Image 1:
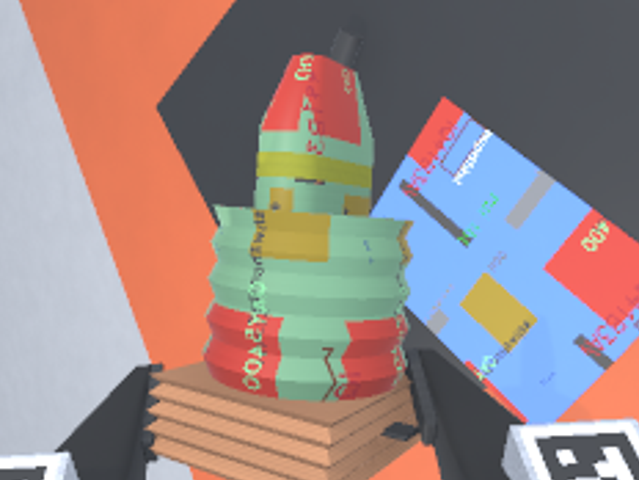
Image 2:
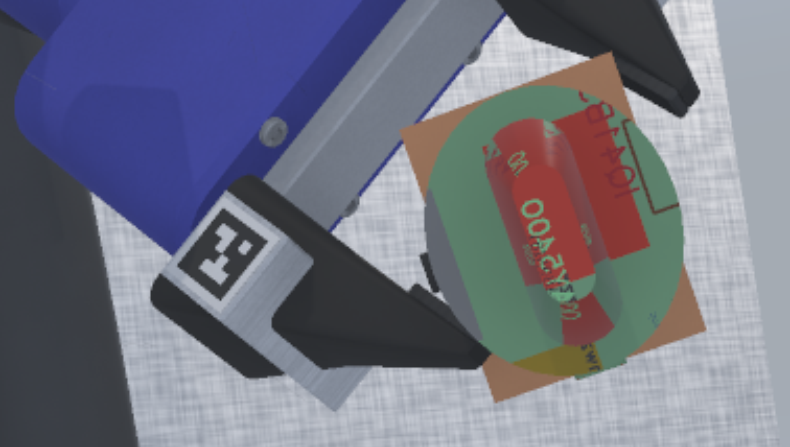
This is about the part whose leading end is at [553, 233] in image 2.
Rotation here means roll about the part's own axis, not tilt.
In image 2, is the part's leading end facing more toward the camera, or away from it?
toward

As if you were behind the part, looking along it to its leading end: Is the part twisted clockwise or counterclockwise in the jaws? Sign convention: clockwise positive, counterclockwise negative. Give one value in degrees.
-32
